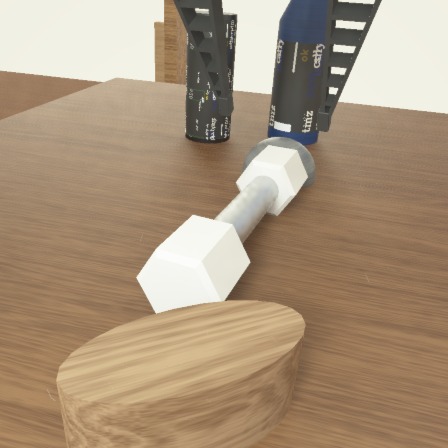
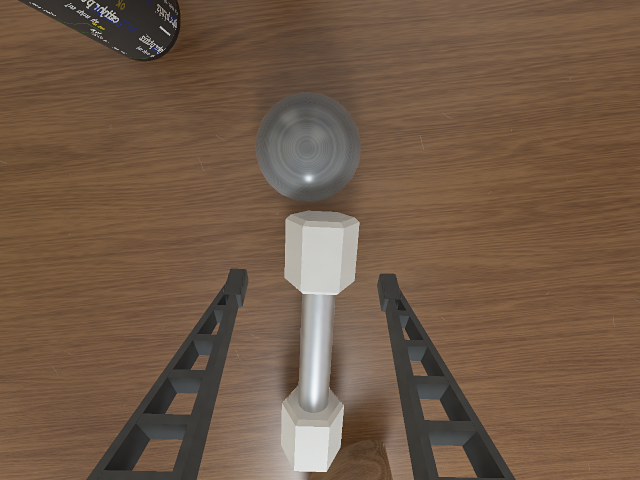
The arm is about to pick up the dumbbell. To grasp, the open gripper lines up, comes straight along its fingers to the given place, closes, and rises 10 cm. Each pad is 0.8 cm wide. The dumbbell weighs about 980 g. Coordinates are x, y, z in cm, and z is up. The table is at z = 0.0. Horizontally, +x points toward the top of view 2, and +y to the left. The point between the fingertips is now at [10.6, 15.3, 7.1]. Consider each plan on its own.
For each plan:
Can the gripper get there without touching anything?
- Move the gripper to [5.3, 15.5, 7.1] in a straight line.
Yes
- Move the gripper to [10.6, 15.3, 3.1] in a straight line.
Yes
